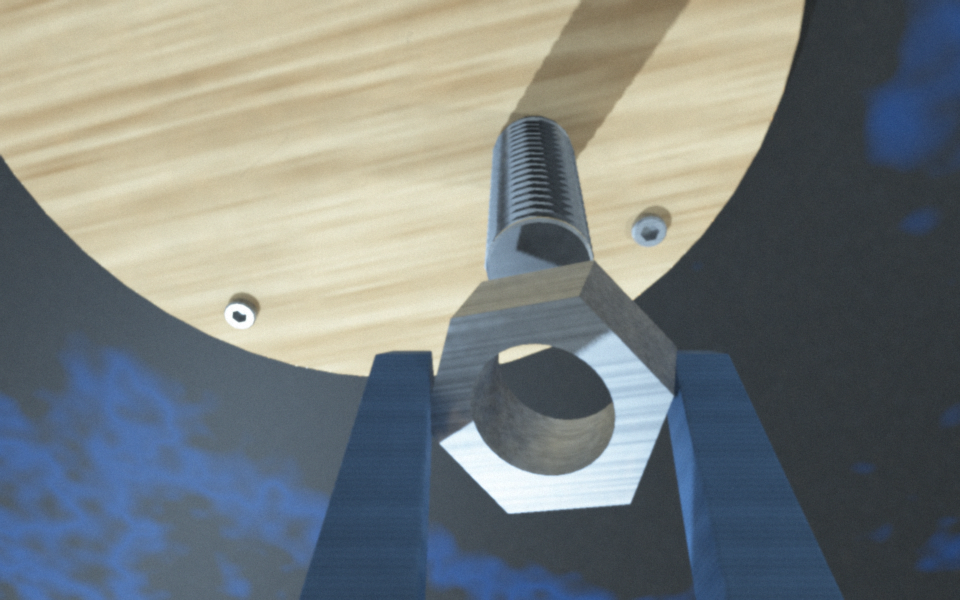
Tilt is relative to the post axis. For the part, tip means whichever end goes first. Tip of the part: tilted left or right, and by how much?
Right by 12°
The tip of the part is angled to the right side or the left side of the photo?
It is angled to the right side.
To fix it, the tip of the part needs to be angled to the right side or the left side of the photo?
It needs to be angled to the left side.
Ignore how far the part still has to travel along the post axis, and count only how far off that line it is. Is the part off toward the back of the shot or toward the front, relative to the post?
Toward the back
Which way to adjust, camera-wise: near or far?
Near.
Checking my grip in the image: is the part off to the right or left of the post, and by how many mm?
Right, 1 mm
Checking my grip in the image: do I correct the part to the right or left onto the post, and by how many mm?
Left, 1 mm
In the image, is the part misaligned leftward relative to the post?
No
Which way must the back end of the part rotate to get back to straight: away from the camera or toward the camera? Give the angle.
Away from the camera, 12°
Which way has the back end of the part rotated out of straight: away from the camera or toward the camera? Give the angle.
Toward the camera, 12°
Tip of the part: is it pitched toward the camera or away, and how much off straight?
Away, 12°
